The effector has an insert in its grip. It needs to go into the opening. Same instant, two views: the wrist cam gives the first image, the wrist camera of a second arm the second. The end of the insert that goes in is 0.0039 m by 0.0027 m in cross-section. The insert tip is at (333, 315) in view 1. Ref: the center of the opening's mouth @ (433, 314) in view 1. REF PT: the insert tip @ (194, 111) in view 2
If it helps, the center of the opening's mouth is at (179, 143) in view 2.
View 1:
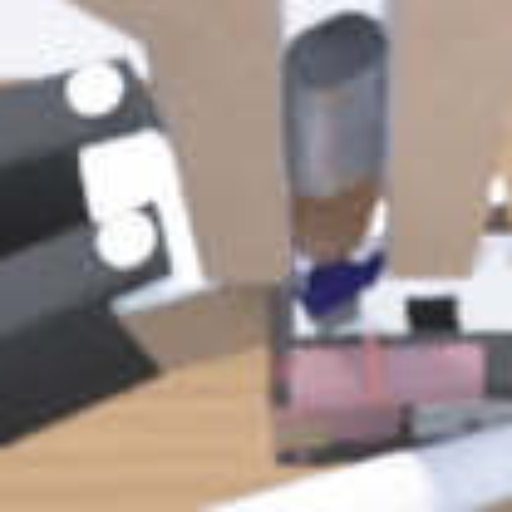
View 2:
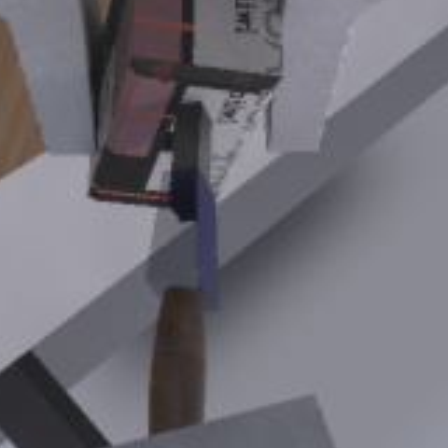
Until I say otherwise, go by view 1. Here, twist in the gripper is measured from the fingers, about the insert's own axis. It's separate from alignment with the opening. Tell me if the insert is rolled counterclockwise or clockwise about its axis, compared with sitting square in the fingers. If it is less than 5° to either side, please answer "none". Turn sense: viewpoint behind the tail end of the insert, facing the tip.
counterclockwise
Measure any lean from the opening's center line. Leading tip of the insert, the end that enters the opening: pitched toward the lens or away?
Away
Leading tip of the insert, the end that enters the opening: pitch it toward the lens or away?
Toward the lens
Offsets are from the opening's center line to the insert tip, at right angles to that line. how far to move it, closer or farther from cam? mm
farther, 1.0 mm
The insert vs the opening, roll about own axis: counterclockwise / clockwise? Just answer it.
counterclockwise
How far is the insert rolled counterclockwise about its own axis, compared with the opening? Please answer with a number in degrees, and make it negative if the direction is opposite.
28
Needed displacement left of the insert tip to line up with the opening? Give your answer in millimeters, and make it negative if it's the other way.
-8.2
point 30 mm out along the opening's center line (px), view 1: (452, 174)
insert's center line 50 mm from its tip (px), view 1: (335, 73)
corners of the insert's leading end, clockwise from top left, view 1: (304, 313), (345, 290), (361, 317), (320, 340)
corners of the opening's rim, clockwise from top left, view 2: (168, 131), (199, 134), (189, 154), (160, 151)
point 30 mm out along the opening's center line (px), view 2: (172, 430)
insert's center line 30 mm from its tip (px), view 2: (176, 415)
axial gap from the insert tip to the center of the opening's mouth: 0.9 mm
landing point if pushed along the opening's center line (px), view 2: (194, 103)
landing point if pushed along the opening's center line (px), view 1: (333, 319)
